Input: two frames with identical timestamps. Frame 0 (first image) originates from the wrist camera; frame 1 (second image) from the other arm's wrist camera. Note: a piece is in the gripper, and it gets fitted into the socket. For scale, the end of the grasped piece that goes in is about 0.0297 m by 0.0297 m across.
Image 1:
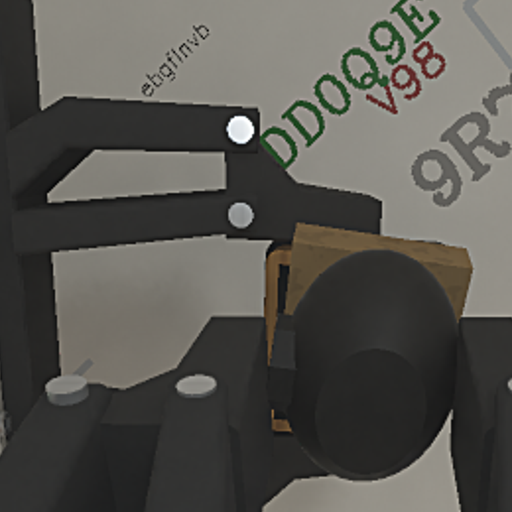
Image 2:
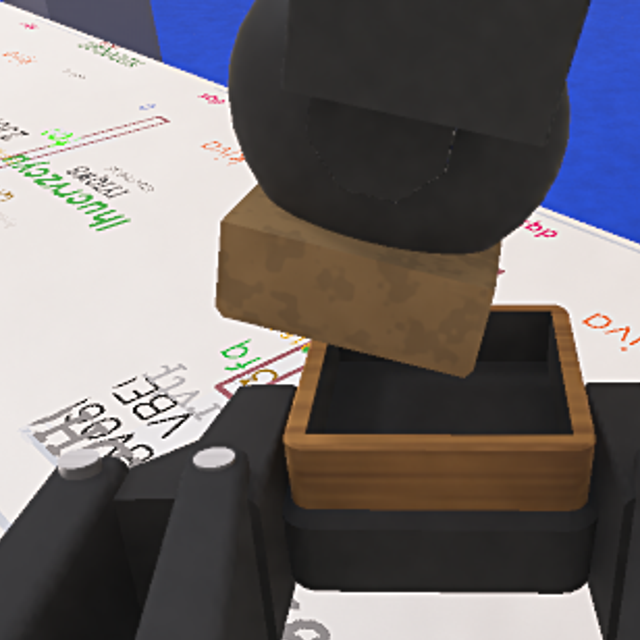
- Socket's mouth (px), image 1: (355, 349)
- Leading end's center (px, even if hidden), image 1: (369, 310)
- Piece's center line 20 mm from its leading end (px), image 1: (369, 360)
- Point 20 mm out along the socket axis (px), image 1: (351, 376)
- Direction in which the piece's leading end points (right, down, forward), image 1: [0.00, -0.51, 0.86]
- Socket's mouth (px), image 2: (440, 366)
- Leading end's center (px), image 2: (365, 298)
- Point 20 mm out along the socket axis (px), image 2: (439, 215)
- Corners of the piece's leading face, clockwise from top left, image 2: (285, 234), (480, 283), (463, 377), (222, 317)
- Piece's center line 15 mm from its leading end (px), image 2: (387, 180)
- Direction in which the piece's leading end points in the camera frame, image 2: [-0.21, 0.78, 0.59]
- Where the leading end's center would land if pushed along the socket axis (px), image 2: (369, 357)
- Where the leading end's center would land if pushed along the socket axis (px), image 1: (369, 302)
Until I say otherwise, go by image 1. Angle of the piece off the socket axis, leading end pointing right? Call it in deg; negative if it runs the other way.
-1
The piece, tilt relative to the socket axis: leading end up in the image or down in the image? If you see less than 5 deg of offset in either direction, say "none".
Up
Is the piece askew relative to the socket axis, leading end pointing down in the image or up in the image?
Up
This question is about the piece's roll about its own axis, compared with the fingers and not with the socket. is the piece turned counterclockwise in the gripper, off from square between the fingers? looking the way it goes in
no
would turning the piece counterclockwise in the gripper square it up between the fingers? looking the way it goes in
yes
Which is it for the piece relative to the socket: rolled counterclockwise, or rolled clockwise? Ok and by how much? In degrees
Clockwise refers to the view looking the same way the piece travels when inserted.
5 deg clockwise
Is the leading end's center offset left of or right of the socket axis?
Right
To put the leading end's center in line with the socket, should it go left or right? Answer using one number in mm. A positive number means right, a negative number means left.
-2.8
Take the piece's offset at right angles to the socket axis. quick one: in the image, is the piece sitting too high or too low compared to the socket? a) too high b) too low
a
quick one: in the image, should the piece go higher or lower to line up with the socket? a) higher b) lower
b
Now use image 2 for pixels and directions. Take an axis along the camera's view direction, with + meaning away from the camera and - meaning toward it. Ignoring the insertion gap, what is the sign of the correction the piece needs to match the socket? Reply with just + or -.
-
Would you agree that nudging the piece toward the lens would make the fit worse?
No
